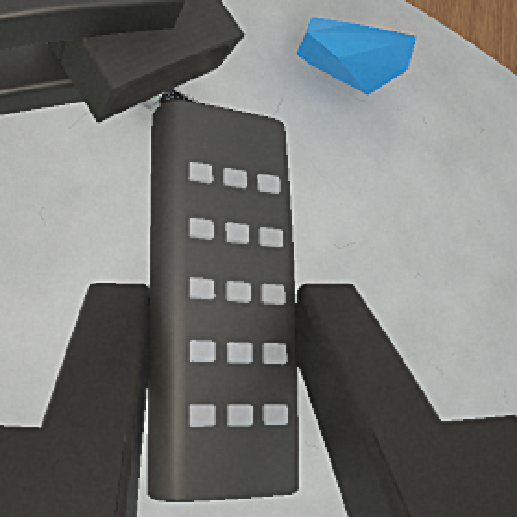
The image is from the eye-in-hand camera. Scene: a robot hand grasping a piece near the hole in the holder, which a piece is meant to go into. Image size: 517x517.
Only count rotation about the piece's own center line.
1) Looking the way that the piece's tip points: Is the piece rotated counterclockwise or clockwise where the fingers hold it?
clockwise
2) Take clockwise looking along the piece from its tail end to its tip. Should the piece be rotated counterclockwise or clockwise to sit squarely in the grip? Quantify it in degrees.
20° counterclockwise
